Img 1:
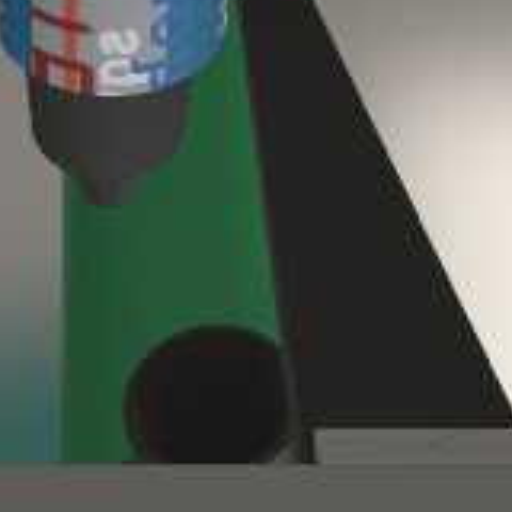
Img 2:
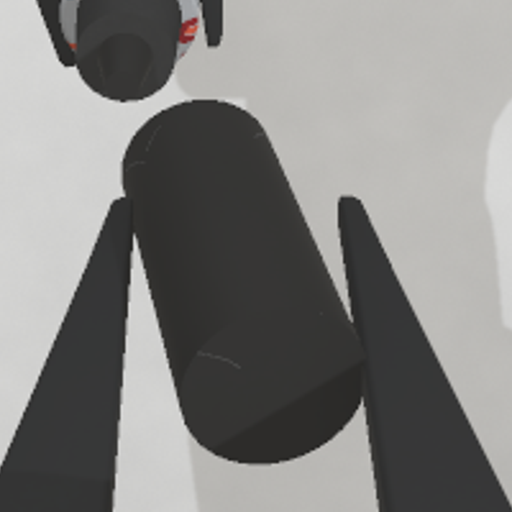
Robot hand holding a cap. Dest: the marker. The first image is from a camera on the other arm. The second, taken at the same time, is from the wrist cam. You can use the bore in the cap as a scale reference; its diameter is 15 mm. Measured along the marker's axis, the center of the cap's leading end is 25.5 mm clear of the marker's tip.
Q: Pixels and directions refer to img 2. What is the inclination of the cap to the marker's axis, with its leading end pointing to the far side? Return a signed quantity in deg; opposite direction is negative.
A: 1.0
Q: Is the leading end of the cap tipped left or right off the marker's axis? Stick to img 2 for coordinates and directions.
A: left
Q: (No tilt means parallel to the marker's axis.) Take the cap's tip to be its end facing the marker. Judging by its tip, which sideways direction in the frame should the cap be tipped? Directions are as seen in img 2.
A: Right
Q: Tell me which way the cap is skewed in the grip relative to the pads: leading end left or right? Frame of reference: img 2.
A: left
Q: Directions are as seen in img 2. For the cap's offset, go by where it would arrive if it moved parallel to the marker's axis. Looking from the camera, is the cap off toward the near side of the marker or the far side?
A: Near side
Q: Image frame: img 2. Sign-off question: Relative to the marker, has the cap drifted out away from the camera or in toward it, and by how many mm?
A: In toward the camera, 4.2 mm
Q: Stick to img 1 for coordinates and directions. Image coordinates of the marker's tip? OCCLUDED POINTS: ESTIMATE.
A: [106, 188]
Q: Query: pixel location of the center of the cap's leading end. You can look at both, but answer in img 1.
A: [211, 399]
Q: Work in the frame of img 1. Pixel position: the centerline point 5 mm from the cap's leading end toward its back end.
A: [219, 431]
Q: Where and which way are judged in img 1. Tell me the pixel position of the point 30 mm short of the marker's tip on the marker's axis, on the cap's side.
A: [103, 409]
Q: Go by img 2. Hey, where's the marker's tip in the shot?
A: [122, 86]
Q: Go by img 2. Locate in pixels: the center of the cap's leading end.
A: [197, 166]
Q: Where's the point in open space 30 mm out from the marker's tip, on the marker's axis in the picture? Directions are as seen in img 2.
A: [108, 217]
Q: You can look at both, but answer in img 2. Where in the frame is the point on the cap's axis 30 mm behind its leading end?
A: [254, 329]
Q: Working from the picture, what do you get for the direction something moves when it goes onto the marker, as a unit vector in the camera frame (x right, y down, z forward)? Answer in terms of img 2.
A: [-0.03, -0.43, 0.90]
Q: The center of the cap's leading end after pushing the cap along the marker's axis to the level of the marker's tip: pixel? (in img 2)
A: [198, 60]
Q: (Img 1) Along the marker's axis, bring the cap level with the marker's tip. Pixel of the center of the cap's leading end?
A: [223, 208]
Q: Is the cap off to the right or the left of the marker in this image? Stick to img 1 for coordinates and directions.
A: The right
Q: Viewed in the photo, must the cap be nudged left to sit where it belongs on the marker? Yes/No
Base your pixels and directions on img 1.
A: Yes
